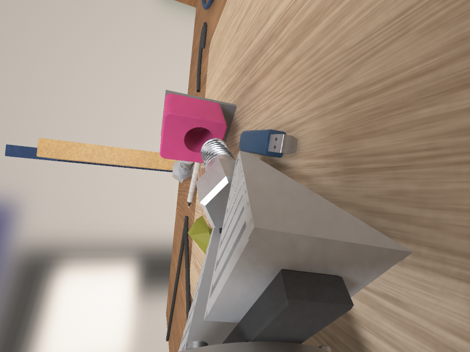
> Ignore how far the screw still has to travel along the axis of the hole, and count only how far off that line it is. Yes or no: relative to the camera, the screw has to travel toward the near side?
Yes

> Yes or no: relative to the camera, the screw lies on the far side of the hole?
Yes

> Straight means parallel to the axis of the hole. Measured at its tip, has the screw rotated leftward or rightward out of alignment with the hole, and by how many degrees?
Leftward, 3.8°

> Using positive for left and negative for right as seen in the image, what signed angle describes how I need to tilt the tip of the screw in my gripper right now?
-3.8°

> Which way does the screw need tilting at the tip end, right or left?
Right

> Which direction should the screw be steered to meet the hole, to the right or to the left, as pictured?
It should be steered to the left.

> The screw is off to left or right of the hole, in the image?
Right

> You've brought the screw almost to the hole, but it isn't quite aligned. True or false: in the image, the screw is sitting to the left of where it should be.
False

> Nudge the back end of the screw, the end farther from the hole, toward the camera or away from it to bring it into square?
Away from it

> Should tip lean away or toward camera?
toward

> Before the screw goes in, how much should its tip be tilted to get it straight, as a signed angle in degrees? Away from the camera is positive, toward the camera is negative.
-8.4°
